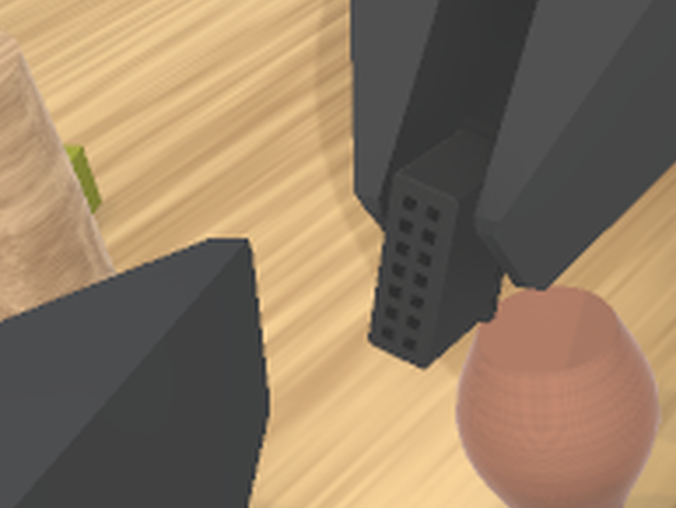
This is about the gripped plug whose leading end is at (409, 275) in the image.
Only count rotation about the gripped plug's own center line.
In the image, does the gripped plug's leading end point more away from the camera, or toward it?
toward
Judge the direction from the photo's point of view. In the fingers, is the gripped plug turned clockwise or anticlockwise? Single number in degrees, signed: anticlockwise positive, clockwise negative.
-14
